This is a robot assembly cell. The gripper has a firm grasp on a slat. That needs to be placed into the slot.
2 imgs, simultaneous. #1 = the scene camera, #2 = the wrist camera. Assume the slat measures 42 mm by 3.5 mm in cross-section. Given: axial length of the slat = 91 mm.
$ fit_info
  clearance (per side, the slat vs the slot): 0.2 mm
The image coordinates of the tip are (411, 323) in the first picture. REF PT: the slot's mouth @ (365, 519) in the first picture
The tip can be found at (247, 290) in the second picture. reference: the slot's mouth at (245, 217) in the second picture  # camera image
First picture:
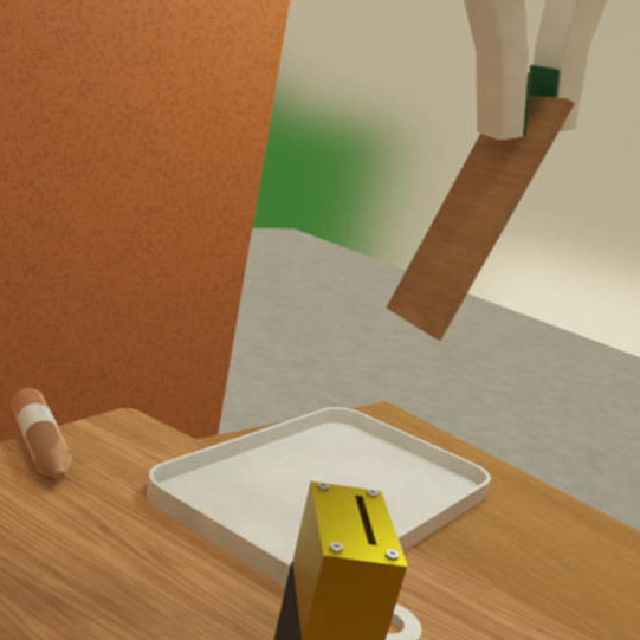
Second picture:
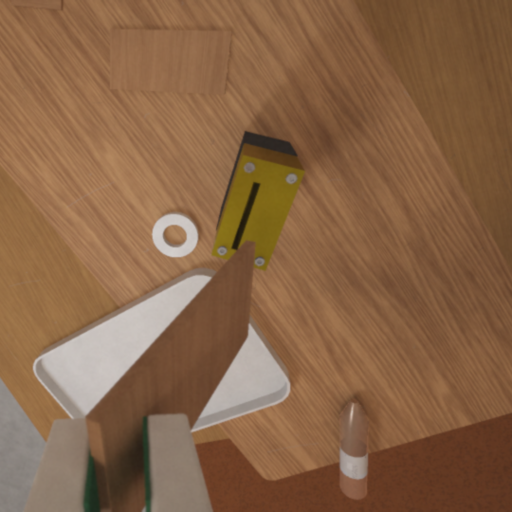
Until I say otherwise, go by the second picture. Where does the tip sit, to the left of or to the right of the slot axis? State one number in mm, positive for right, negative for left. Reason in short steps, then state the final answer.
Tip at (247, 290), slot at (245, 217)
Gap along the axis ≈ 88.5 mm
Pushed straight in, it lands at (248, 218)
Its miss has a component of 3.3 px right
Scale that way ≈ 1.78 px/mm
Offset = 3.3 / 1.78 = 1.9 mm
Answer: 1.9

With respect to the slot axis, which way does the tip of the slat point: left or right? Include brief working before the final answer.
Tip at (247, 290)
50 mm back along its center line: (189, 371)
If it were straight, that would be at (245, 378)
The difference has a component of 57.7 px left
At about 3.64 px/mm, that's 57.7 / 3.64 = 15.9 mm
Its rear end leans asin(15.9 / 50) = 19° that way, so its tip points right
Answer: Right

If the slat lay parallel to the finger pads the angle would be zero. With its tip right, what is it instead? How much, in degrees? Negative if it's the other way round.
34

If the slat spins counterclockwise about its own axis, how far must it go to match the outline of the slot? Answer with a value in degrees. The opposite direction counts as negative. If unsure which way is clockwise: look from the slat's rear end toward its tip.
-14

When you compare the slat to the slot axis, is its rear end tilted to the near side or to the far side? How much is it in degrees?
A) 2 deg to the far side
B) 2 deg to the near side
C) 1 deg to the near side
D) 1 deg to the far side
A

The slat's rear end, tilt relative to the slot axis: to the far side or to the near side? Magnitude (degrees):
Far side, 2 deg

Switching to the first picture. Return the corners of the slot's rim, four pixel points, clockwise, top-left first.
(354, 494), (362, 496), (377, 545), (368, 544)

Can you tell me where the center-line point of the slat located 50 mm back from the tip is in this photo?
(477, 204)

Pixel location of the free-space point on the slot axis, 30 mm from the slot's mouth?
(381, 457)

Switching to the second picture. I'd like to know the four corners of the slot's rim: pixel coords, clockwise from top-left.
(253, 181), (260, 183), (237, 250), (230, 248)

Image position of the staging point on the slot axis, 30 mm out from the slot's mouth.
(244, 235)

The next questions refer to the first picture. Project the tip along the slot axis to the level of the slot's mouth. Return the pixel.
(361, 518)

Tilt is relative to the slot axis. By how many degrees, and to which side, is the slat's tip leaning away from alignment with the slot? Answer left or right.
15 degrees, left

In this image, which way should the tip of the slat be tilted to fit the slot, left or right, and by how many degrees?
Right, 15 degrees
